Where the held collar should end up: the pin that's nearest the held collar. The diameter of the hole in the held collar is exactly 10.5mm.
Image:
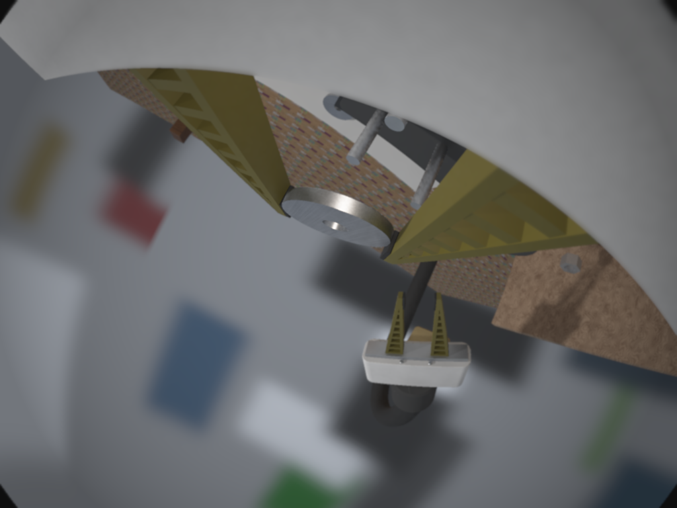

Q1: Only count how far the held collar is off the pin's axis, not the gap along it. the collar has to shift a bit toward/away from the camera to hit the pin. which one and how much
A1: away, 1.6 mm
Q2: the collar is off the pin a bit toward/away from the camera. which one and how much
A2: toward, 1.6 mm
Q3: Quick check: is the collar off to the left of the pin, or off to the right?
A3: It's off to the left.
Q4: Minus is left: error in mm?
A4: -1.1 mm
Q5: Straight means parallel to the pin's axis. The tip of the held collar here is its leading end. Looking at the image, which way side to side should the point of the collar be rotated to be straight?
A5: Right
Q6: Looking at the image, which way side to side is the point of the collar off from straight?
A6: Left
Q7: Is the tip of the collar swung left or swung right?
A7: It's swung left.
